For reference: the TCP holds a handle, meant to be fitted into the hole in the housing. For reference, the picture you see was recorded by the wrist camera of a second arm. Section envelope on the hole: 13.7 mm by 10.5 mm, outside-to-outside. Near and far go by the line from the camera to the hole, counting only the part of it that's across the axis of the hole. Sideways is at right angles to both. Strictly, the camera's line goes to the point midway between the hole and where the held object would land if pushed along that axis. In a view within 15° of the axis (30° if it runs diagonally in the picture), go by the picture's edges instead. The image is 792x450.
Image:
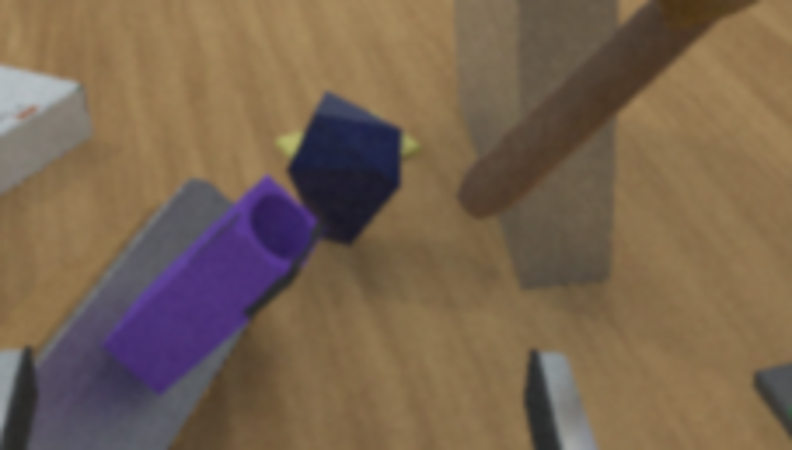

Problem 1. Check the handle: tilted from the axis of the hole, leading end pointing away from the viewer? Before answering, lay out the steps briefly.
If it were straight, the handle would be seen about 60° from end-on
It's seen about 72° from end-on
Its back end leans 72 - 60 = 12° away from the viewer, so its leading end points toward the viewer
Answer: No

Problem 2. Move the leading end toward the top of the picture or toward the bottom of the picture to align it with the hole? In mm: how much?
16.5 mm up

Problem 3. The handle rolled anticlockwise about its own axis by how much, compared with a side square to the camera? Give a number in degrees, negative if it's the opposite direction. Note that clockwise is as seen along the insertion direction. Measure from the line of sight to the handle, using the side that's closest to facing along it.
-8

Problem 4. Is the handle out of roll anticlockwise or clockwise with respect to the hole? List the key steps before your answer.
Across its leading end, its midline runs from (459, 192) to (481, 219)
Matched to the hole, that would run from (458, 193) to (482, 217)
So it's rolled about 20° clockwise
Answer: Clockwise

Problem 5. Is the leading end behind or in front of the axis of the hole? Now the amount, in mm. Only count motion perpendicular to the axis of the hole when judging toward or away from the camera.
9.1 mm behind

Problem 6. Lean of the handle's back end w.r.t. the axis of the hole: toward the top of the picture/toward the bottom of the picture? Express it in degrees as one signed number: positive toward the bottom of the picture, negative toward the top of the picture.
-2

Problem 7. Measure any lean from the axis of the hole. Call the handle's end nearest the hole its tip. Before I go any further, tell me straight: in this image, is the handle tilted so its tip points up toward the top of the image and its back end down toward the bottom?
No
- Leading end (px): (470, 205)
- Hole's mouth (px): (280, 226)
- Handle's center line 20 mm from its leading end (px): (565, 119)
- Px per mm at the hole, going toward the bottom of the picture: 6.4
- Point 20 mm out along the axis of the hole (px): (361, 153)
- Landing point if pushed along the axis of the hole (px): (373, 283)
